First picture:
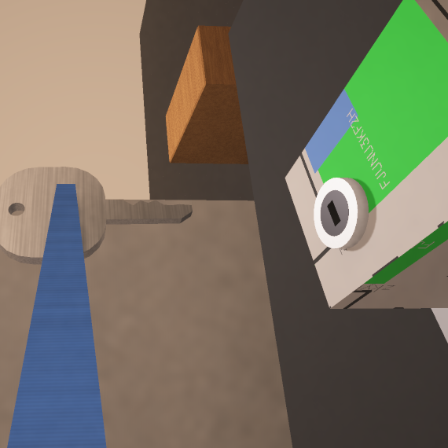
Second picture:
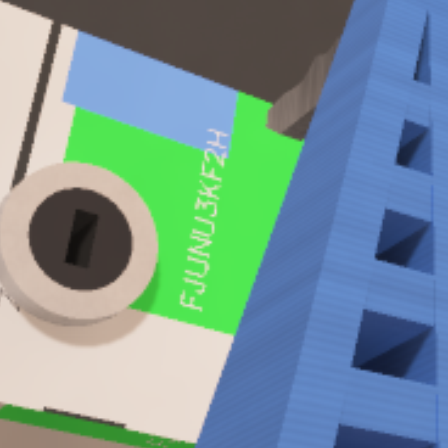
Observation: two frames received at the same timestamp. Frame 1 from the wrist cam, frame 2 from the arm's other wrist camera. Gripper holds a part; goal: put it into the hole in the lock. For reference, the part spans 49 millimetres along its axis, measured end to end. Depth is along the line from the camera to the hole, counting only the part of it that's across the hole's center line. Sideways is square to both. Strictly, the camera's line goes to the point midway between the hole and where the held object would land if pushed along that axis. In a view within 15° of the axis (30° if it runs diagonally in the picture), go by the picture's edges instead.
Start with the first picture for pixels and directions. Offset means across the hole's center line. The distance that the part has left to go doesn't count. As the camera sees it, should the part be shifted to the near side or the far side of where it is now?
the far side

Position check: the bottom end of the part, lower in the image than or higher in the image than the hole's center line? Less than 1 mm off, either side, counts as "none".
none

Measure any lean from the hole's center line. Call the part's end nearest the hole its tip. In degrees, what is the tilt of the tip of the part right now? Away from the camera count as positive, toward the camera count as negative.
-2°

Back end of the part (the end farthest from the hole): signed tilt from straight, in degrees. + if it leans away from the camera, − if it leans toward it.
2°

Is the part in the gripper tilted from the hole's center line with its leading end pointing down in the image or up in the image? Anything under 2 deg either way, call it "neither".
neither
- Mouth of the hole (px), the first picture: (333, 213)
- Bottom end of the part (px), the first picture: (191, 210)
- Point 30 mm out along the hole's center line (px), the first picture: (220, 212)
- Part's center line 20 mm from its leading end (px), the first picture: (111, 211)
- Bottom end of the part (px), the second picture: (277, 122)
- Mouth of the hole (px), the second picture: (81, 238)
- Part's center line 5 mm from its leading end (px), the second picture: (303, 100)
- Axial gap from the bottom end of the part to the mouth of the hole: 38 mm
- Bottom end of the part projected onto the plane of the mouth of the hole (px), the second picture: (97, 252)
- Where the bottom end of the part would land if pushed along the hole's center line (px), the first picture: (339, 211)
